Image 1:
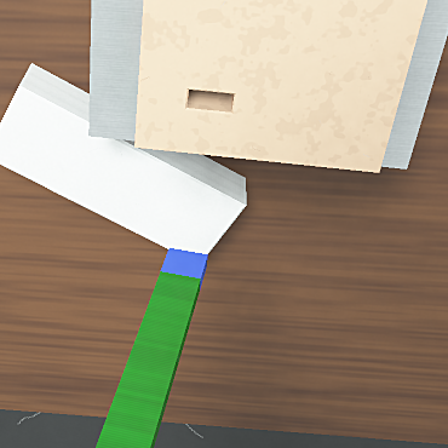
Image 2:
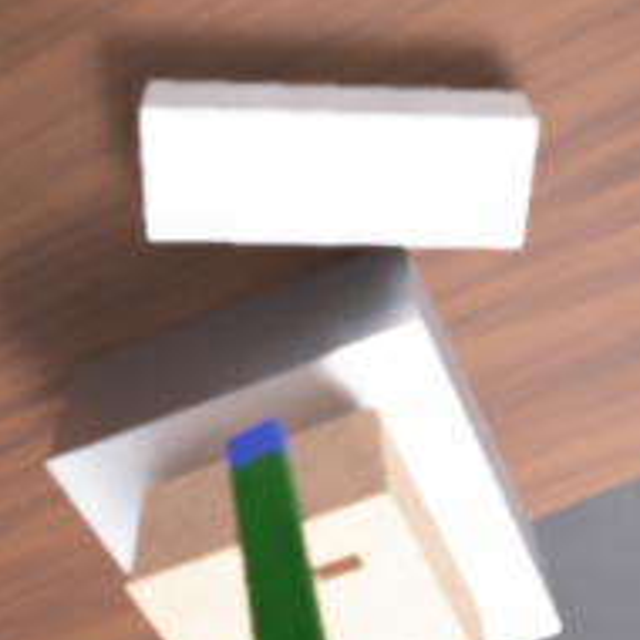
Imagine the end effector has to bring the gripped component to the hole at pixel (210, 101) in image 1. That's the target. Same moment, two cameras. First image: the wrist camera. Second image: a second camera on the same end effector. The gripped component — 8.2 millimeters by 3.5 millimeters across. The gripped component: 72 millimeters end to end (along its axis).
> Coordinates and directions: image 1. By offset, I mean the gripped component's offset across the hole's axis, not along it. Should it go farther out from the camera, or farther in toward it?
Farther in toward the camera, 34 mm.
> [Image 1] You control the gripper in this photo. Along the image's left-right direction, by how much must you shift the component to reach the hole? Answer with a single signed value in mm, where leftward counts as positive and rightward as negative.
-2 mm
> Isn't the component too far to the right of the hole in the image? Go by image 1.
No
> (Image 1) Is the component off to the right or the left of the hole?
It's off to the left.
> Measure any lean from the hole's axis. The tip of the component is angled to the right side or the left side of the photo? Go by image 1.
It is angled to the right side.
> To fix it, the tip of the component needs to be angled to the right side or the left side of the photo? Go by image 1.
It needs to be angled to the left side.
